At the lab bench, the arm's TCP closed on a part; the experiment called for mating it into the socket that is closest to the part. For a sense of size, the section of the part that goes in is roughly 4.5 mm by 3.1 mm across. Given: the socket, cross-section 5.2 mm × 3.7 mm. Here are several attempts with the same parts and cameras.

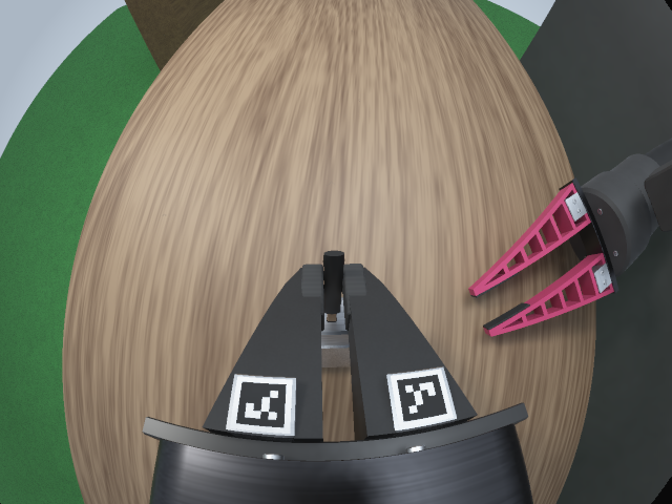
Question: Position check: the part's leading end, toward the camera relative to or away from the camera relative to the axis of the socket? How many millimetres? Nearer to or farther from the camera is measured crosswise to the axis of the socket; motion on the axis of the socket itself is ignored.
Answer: 0.0 mm
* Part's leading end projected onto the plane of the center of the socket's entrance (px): (331,319)
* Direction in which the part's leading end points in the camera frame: [-0.01, 0.79, 0.62]

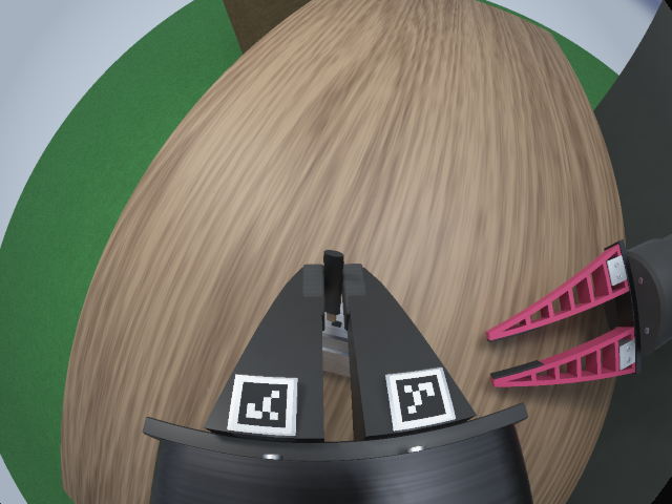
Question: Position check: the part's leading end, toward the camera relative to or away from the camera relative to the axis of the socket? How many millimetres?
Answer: Away, 0.4 mm
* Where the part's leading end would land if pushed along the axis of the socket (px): (331,322)
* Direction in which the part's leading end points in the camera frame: [-0.01, 0.79, 0.62]

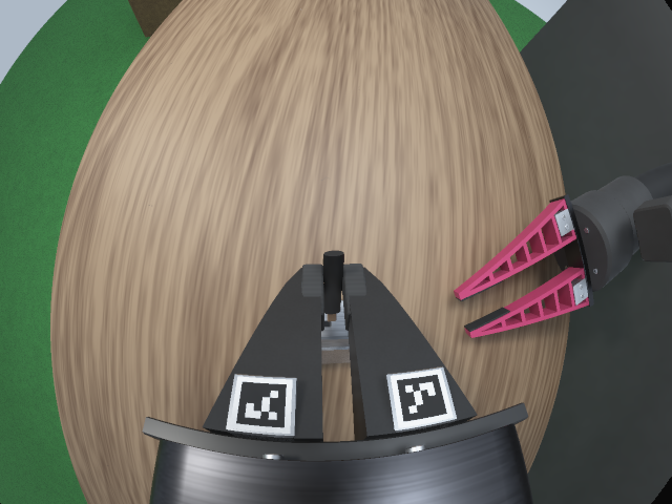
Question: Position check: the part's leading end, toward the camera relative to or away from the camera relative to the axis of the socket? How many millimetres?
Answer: 0.0 mm
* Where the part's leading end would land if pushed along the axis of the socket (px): (330,324)
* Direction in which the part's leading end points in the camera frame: [-0.01, 0.79, 0.62]

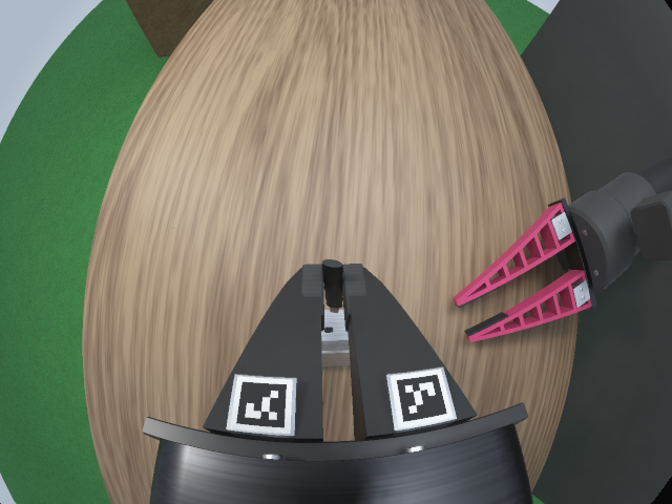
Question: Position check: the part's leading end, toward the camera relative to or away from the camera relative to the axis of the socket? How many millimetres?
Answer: Toward, 0.5 mm
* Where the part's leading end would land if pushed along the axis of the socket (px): (333,330)
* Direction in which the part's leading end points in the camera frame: [0.05, 0.62, 0.78]
